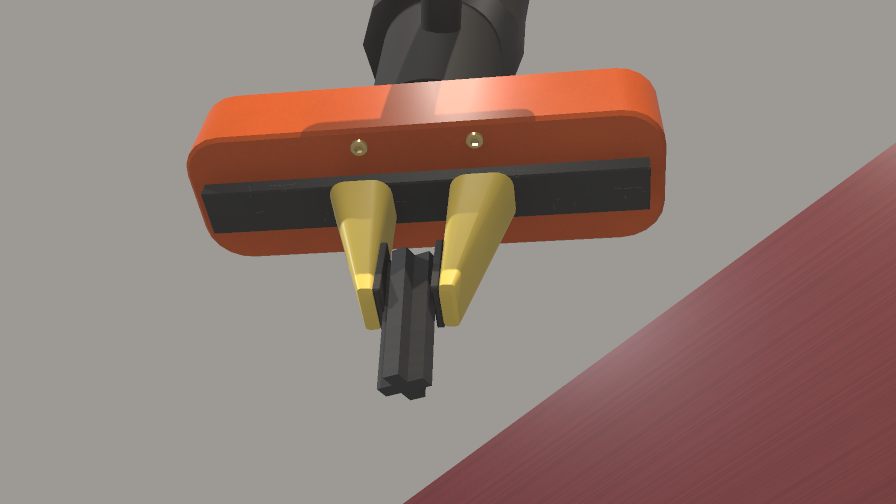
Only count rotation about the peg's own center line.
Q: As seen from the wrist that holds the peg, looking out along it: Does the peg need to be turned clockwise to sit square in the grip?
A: No

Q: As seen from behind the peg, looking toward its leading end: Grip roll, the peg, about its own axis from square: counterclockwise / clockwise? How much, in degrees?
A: Clockwise, 21°
